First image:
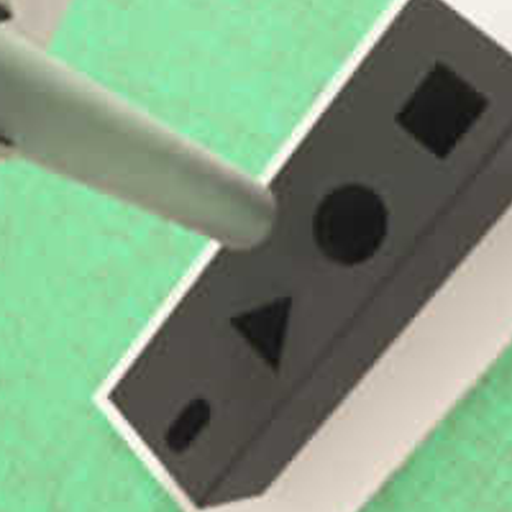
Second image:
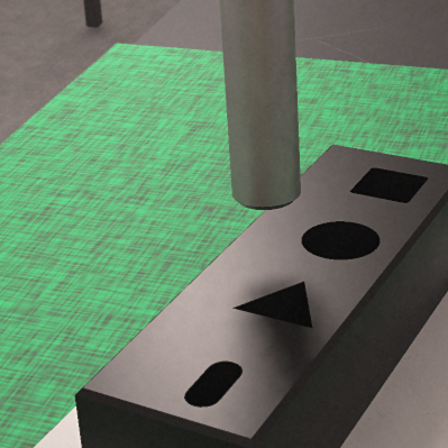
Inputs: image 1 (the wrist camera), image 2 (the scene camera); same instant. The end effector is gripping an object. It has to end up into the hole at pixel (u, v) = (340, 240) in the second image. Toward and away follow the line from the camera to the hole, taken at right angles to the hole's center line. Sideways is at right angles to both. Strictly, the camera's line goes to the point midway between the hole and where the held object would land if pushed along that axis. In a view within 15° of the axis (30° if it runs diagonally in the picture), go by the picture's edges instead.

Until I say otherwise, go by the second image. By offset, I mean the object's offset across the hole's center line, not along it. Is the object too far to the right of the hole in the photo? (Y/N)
N
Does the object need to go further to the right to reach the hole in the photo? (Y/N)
Y
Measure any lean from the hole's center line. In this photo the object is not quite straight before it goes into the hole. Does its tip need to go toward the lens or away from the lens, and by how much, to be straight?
Away from the lens, 4°
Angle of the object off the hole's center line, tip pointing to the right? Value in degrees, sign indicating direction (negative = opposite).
+1
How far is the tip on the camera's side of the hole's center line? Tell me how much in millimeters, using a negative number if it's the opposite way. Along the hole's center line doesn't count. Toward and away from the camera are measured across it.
+6.9
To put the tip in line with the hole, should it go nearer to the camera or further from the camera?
Further
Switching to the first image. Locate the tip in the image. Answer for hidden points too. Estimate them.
(247, 216)
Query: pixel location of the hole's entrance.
(349, 224)
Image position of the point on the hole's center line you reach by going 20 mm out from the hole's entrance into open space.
(318, 210)
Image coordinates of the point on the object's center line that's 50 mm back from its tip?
(130, 157)
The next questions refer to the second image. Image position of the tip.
(266, 198)
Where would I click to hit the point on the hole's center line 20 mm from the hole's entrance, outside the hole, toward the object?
(341, 184)
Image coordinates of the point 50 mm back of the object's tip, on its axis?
(258, 41)
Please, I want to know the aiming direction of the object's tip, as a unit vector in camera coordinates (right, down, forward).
[0.07, 0.89, 0.45]
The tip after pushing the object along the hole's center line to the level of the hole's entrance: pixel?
(268, 251)
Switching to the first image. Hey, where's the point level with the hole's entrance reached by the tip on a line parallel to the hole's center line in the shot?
(280, 228)
